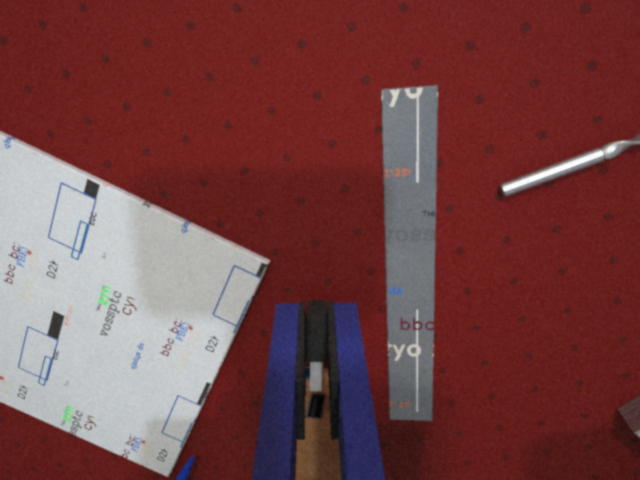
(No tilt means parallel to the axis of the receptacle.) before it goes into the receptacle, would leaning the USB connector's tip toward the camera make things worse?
yes
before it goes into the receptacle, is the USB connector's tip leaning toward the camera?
yes
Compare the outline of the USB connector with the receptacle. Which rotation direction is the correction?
Clockwise
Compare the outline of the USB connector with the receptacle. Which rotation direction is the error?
Counterclockwise
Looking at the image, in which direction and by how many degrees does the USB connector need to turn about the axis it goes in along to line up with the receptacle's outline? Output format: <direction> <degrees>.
clockwise 8
